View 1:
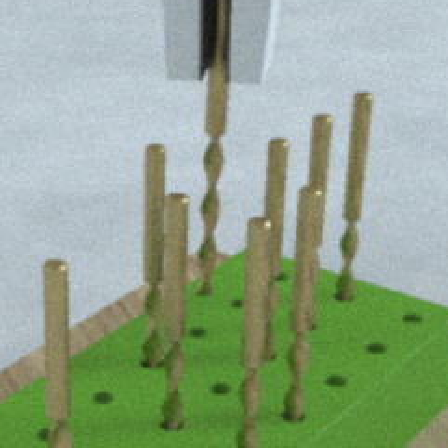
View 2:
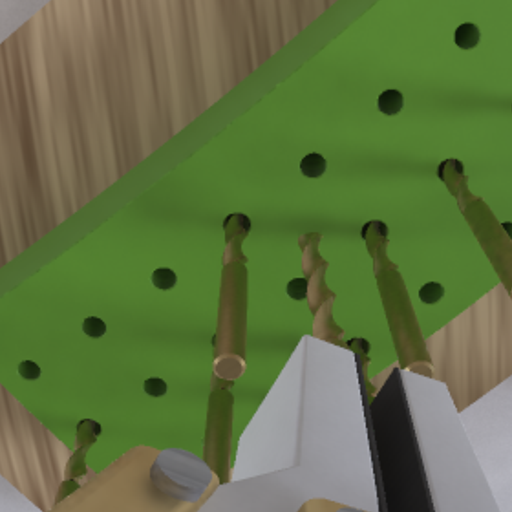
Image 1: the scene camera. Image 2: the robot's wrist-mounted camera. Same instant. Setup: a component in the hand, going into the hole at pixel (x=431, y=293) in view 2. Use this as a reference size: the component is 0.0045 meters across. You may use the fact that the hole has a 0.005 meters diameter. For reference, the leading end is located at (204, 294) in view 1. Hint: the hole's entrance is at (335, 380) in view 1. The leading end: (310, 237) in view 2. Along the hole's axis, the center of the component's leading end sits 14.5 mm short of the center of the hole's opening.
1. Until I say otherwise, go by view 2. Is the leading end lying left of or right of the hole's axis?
Left

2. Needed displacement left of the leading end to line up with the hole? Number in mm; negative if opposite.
-18.5

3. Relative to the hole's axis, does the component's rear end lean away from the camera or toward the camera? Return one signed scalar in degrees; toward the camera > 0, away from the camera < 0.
-1.0

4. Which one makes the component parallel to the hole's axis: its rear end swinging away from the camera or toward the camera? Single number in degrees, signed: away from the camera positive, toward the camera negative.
-1.0

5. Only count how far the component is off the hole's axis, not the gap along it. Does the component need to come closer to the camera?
No.

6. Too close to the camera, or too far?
Too close.

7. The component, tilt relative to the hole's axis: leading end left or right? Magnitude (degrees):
Left, 1.0 degrees
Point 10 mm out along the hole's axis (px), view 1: (339, 341)
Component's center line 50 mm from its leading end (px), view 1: (218, 81)
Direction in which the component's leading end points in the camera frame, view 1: [-0.03, 0.86, 0.52]
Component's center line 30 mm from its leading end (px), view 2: (326, 320)
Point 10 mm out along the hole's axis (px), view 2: (440, 316)
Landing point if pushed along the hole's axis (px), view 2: (305, 207)
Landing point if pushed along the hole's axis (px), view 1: (202, 349)

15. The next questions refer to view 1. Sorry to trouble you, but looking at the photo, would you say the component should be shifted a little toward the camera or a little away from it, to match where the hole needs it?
toward

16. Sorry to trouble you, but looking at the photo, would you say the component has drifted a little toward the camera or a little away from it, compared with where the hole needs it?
away
